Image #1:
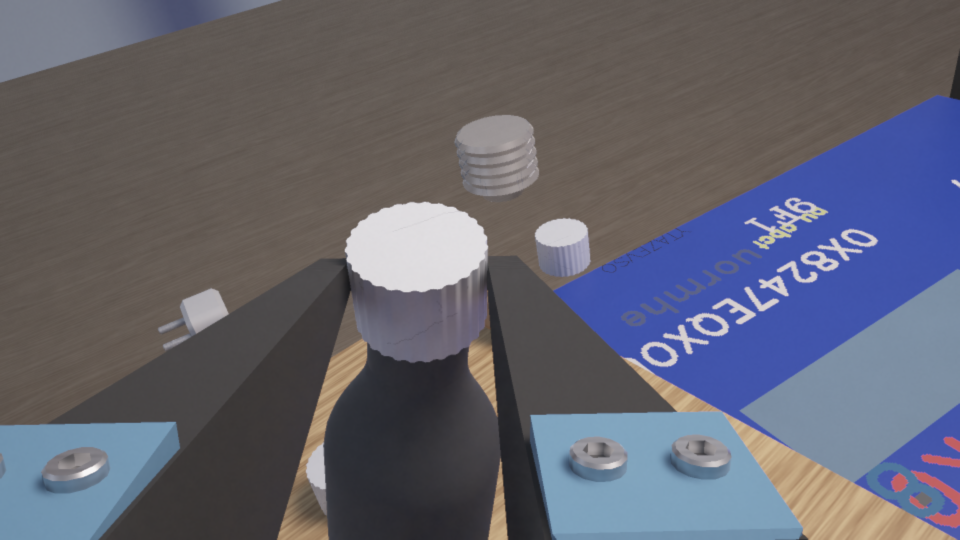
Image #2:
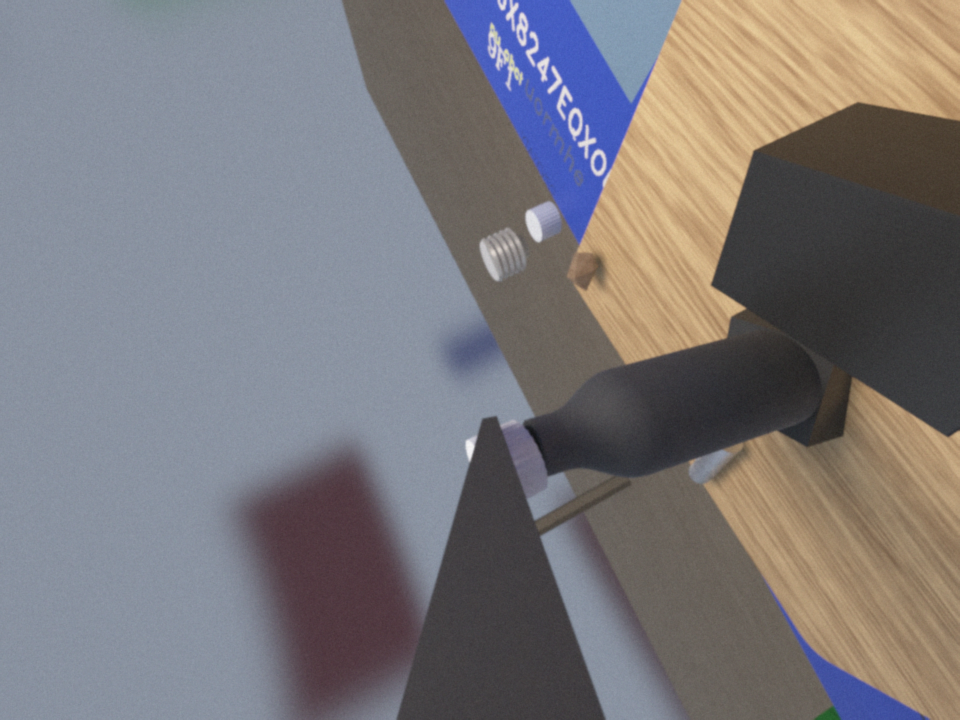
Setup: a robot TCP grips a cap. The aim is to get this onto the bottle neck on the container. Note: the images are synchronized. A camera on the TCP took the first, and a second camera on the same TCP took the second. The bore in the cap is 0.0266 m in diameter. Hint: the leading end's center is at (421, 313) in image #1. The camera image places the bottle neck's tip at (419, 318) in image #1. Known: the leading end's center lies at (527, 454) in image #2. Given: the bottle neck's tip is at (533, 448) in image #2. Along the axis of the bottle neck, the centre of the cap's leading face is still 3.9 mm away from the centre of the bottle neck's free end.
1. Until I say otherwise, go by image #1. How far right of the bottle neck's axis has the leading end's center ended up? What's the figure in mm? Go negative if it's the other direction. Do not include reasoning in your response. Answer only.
0

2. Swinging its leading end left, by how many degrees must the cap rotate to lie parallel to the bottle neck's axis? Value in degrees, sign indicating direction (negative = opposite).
5

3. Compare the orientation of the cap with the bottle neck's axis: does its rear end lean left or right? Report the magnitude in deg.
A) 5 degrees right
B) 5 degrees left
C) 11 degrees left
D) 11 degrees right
B

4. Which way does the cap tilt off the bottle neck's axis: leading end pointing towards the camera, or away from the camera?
away

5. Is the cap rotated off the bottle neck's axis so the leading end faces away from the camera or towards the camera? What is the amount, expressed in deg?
6 degrees away

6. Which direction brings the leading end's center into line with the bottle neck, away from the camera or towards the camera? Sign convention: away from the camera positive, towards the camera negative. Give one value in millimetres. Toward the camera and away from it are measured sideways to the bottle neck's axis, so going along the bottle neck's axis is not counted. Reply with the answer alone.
3

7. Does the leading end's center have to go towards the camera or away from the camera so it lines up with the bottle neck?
away
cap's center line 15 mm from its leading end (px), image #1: (418, 264)
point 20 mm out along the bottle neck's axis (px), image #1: (423, 248)
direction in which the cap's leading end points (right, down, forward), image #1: [0.00, 0.75, 0.66]
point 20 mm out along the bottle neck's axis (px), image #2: (488, 462)
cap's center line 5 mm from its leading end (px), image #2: (516, 459)
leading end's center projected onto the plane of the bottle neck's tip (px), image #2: (536, 451)
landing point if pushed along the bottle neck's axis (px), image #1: (420, 326)
